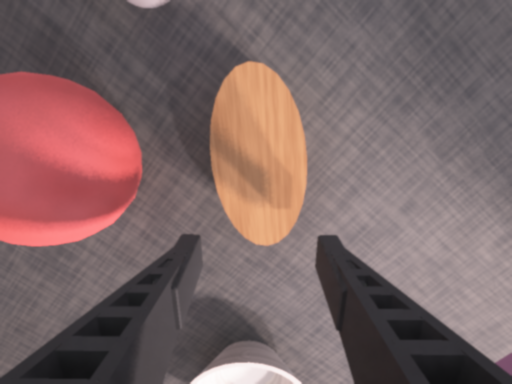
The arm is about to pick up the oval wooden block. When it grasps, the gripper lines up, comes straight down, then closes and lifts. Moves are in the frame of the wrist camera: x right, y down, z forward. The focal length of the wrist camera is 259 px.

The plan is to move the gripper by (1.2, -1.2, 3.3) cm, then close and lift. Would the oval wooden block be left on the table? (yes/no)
yes

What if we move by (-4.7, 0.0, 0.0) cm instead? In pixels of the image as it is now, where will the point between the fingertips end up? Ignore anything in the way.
(150, 251)

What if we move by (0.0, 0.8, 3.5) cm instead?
(258, 251)

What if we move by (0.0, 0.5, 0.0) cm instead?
(258, 263)

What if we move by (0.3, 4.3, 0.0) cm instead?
(266, 350)

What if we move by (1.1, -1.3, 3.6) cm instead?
(277, 213)

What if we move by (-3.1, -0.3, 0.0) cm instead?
(188, 244)

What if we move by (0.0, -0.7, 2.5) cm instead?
(258, 227)

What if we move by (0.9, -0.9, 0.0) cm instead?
(279, 230)
